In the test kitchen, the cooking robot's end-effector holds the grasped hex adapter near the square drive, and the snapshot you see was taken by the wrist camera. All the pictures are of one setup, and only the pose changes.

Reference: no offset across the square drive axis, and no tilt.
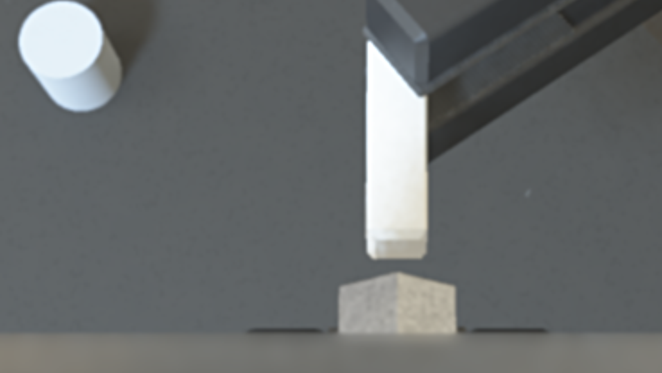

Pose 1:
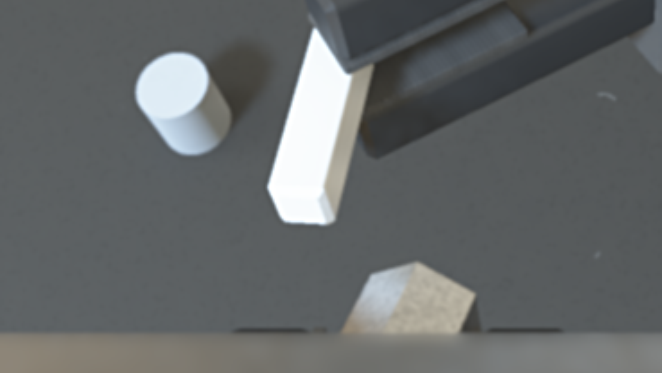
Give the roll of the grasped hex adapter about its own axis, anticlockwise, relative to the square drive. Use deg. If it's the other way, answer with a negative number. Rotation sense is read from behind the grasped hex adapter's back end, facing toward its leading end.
4

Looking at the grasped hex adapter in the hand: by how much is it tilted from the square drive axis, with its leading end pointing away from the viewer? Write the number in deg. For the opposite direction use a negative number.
6

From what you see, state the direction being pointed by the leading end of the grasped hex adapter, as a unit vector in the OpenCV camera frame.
[0.38, -0.76, 0.52]

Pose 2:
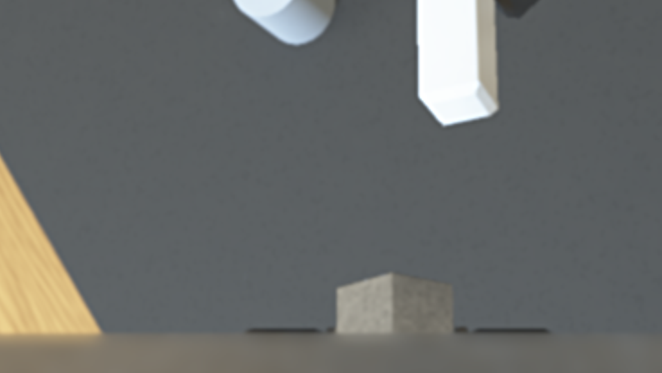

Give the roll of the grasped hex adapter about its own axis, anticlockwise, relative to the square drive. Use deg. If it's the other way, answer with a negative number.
-19

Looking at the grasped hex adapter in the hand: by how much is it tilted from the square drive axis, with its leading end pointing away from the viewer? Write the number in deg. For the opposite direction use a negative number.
4

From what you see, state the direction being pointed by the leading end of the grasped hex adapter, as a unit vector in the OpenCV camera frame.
[0.01, -0.94, 0.34]

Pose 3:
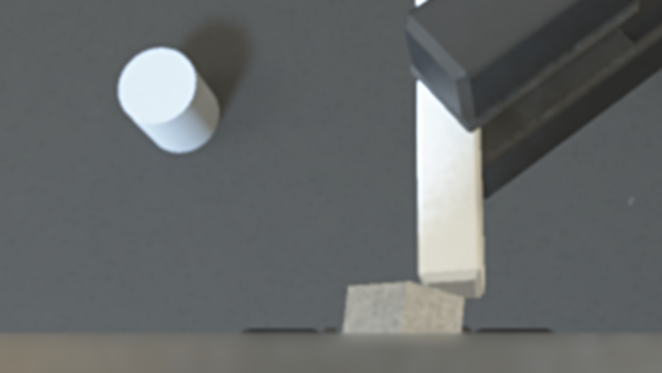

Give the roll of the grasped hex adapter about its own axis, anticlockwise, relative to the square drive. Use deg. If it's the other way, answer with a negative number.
-9

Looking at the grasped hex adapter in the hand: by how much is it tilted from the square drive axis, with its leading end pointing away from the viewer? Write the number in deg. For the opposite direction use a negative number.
-7

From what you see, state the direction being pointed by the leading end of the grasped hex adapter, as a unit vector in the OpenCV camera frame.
[0.11, -0.97, 0.22]

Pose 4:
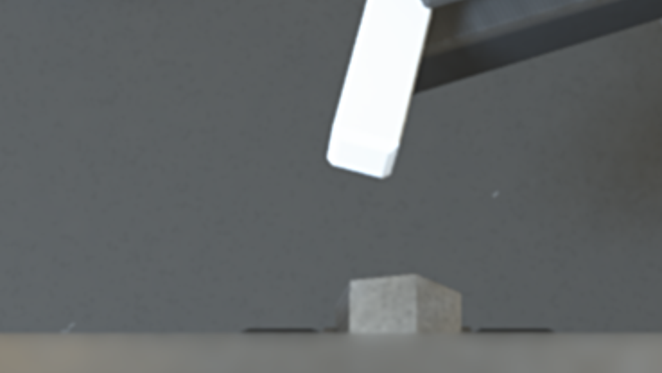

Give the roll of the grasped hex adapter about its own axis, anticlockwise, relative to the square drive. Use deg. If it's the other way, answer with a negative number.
-7

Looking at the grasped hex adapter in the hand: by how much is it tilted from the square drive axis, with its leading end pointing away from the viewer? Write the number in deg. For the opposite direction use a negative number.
-1

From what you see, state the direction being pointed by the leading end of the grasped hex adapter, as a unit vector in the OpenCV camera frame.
[0.01, -0.94, 0.34]

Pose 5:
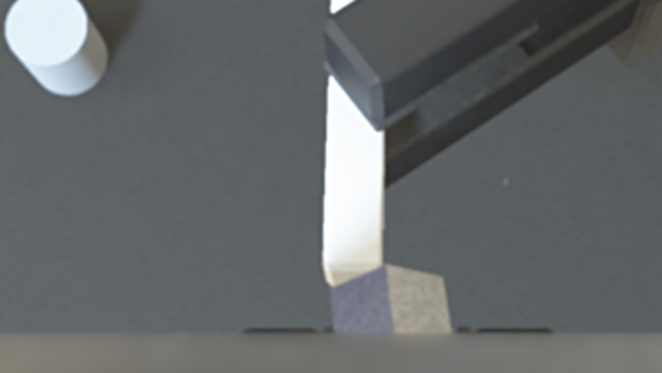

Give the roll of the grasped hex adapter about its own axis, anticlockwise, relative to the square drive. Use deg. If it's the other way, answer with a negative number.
0

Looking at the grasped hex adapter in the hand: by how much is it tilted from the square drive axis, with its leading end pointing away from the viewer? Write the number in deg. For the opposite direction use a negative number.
14

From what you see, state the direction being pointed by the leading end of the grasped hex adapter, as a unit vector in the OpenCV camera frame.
[-0.10, -0.86, 0.50]

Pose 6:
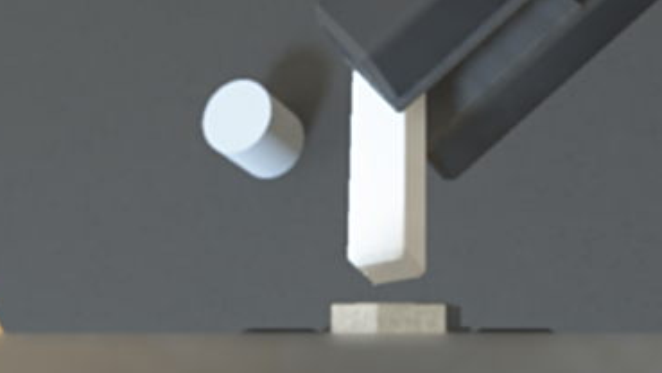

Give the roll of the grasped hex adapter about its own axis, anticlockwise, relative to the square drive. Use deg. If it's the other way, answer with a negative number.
-6

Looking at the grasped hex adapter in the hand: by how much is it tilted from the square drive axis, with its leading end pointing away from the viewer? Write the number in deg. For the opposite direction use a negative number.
-22

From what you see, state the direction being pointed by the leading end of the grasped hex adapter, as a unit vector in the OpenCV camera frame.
[0.01, -1.00, -0.01]

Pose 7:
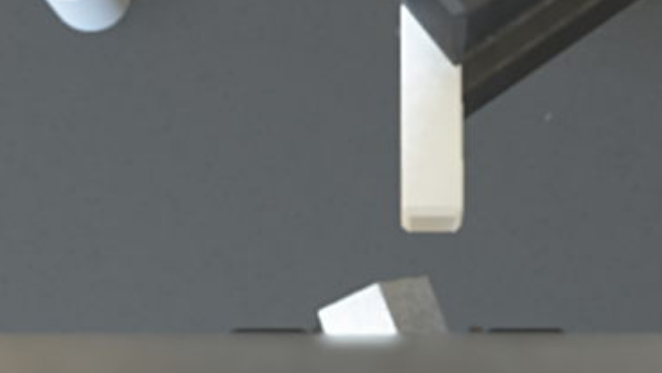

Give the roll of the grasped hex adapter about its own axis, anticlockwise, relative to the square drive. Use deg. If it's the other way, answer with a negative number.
-8

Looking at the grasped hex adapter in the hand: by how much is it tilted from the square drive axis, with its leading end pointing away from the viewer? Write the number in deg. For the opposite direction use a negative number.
-1

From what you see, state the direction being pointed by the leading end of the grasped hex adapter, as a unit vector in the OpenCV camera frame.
[-0.34, -0.92, 0.21]
